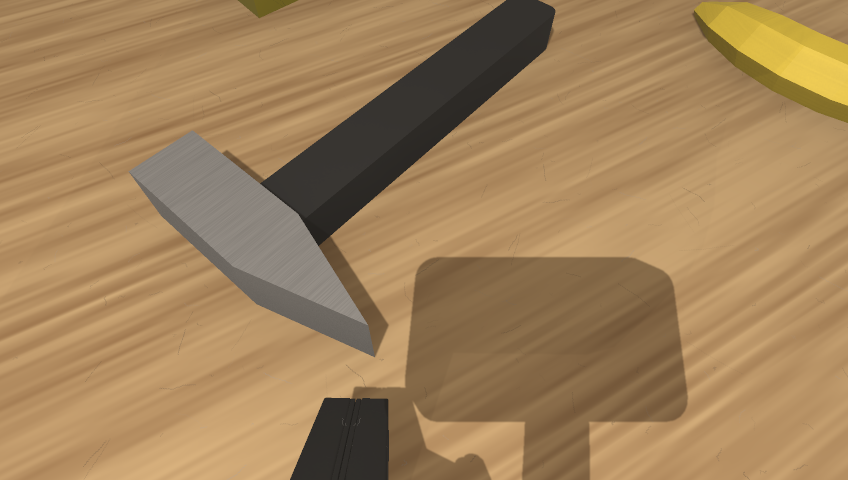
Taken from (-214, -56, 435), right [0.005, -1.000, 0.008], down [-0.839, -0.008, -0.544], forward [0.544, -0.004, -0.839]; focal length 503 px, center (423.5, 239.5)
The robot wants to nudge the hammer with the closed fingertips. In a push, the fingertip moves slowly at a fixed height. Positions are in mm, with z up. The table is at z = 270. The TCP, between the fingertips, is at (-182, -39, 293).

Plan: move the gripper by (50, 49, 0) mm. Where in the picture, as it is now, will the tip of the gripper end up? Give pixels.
(218, 264)

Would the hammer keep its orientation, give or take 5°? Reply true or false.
true
